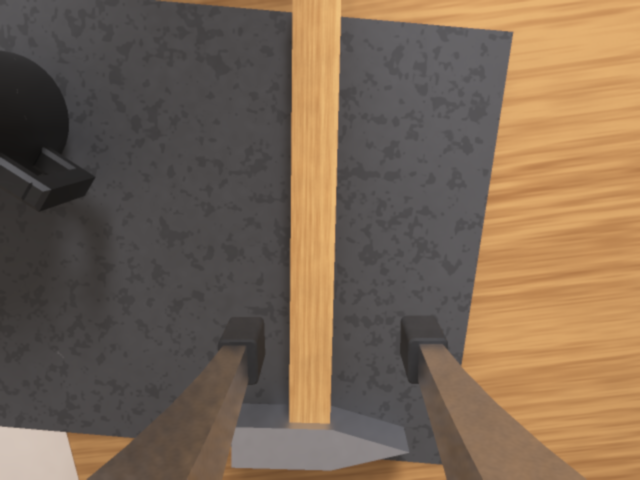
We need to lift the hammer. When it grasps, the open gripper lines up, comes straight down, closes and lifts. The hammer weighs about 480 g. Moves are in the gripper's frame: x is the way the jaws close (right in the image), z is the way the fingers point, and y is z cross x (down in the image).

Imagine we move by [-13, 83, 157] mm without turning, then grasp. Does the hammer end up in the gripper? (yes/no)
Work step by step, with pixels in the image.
Open fingertips: [279, 364] and [341, 363]
Their height above the table: 10 mm
Way in: clear.
The fingers overlap it by 9 mm from their tips.
Width at the pads: 22 mm
Once gripped, the pads press on it head-on.
Weight: about 480 g
Center of mass: [304, 409], 27 mm horizontally from the middle of where it's gripped
The pads can hold that.
Answer: yes

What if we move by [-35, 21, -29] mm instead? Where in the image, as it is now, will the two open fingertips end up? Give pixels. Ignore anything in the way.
[100, 476] and [259, 476]

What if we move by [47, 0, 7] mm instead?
[438, 326] and [569, 325]

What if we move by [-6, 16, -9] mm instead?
[239, 411] and [379, 410]

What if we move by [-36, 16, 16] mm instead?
[155, 365] and [274, 364]

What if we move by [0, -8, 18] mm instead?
[271, 288] and [392, 287]

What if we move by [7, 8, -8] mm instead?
[289, 378] and [430, 377]

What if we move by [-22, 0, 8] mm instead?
[190, 326] and [318, 325]
